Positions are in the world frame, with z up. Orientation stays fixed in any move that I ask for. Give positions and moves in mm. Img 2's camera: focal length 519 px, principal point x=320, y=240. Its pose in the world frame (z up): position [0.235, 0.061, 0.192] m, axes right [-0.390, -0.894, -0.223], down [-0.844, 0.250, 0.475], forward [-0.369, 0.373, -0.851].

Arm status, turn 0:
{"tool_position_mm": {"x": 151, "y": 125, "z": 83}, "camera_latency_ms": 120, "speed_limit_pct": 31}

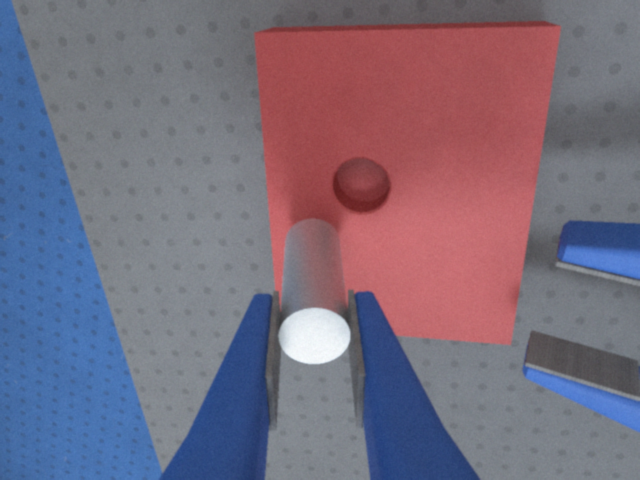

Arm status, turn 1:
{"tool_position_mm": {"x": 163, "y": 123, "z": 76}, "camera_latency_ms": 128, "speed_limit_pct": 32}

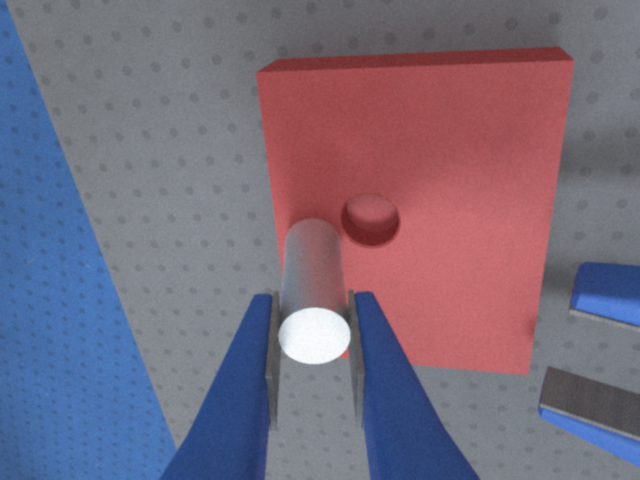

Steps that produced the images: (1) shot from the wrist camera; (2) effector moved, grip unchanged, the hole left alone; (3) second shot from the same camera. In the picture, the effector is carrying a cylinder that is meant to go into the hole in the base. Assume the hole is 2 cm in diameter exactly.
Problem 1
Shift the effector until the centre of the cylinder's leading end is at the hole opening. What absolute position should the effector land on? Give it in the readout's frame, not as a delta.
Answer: {"x": 163, "y": 102, "z": 72}
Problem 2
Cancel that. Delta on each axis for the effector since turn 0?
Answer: {"x": 12, "y": -2, "z": -7}
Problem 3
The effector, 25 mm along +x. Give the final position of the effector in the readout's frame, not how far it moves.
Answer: {"x": 188, "y": 123, "z": 76}
